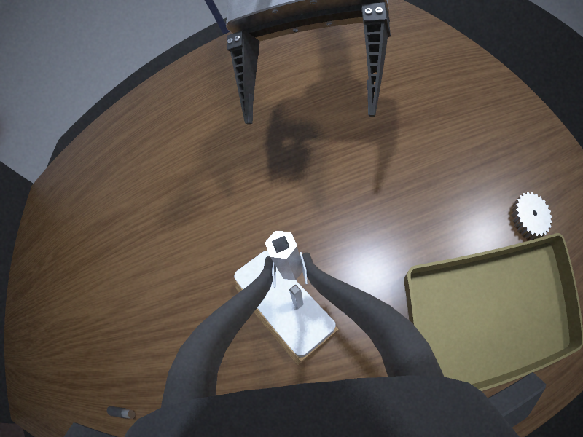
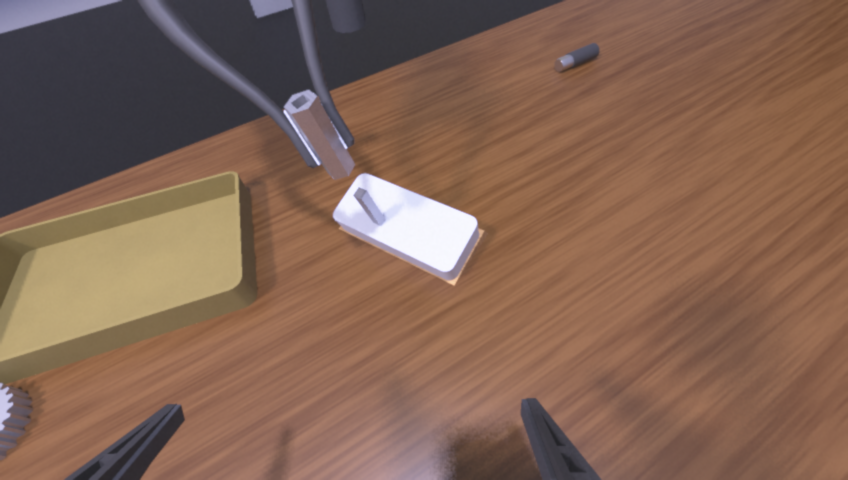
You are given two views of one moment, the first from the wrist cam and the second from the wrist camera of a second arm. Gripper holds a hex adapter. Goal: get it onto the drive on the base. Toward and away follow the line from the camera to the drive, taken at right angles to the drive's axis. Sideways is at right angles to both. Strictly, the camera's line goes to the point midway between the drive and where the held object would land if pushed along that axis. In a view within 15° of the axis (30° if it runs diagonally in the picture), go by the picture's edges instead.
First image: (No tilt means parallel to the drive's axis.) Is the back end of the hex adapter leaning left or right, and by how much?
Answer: Left, 3°
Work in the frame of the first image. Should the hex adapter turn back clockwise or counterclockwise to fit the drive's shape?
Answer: counterclockwise
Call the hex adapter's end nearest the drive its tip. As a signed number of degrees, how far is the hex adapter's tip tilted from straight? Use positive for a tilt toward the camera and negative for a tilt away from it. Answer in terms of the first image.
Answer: -7°
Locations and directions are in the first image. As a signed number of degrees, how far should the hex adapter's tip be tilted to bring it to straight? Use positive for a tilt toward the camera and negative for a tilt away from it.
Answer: +7°
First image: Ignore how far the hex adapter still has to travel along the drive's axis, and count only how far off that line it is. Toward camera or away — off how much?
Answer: 3.2 mm away from the camera.
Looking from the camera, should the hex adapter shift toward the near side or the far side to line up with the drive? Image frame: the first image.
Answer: Near side
